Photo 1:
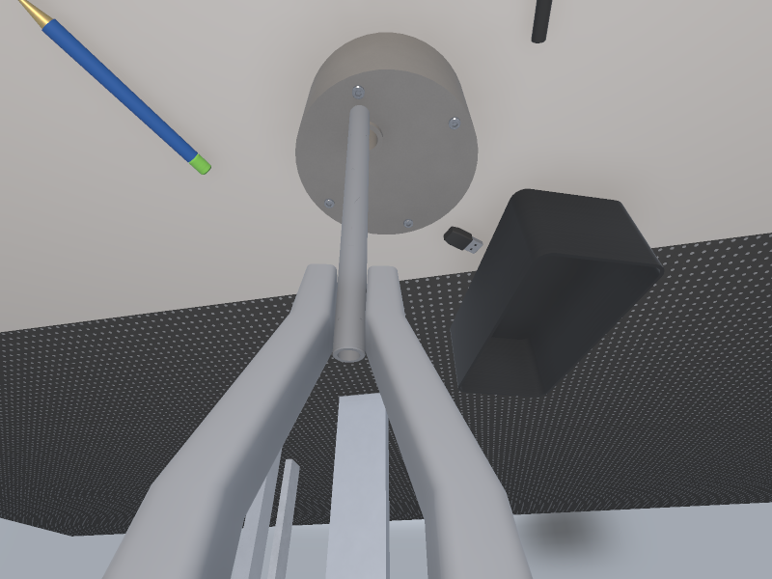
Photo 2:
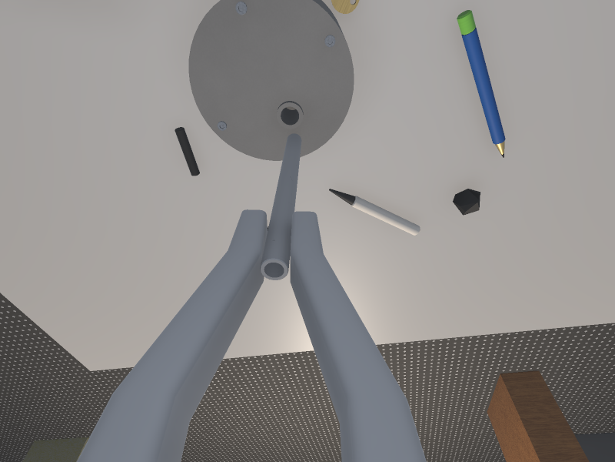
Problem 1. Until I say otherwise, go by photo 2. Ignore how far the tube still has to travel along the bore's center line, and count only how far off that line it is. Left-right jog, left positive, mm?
5 mm
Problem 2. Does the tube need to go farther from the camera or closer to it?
Closer to the camera, by 14 mm.
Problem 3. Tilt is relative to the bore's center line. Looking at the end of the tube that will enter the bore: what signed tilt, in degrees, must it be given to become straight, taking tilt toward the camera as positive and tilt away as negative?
5°
